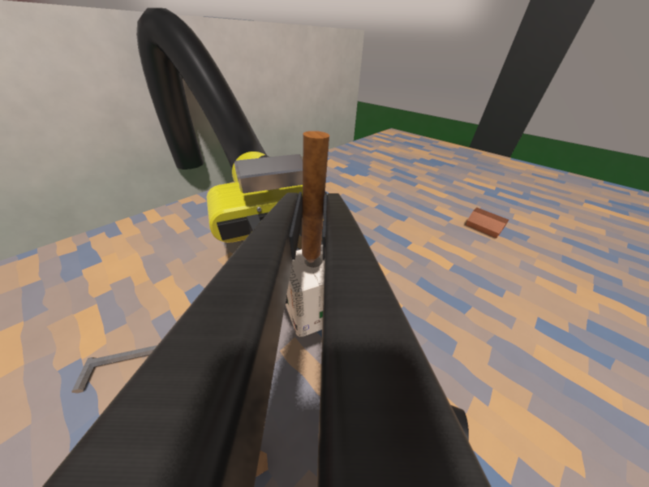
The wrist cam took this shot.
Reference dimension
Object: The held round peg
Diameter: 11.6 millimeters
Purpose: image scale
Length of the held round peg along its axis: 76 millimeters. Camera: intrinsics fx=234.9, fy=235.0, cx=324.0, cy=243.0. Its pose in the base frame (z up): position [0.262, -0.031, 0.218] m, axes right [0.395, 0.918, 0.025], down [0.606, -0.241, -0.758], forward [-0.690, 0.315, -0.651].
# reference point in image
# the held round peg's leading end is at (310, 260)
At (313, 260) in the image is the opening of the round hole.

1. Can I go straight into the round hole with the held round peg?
Not yet. Swing the held round peg's rear end 3° left, pivoting on its tip. Shift the held round peg 1.8 mm right and 12.6 mm farther from the camera. Then slide it straight in.
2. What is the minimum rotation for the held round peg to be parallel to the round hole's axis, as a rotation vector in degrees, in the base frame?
[3, -1, 0]
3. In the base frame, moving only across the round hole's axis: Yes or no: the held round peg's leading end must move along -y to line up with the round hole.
no
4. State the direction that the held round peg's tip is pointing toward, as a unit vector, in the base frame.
[0.00, -0.05, -1.00]
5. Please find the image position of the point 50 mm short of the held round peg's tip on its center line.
(313, 189)
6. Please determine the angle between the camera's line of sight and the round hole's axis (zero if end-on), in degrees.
47°
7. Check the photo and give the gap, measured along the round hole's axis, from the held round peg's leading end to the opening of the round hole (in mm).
12.0 mm
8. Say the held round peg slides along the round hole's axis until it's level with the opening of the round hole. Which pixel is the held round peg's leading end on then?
(311, 273)
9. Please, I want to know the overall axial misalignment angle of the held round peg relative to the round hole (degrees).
3°
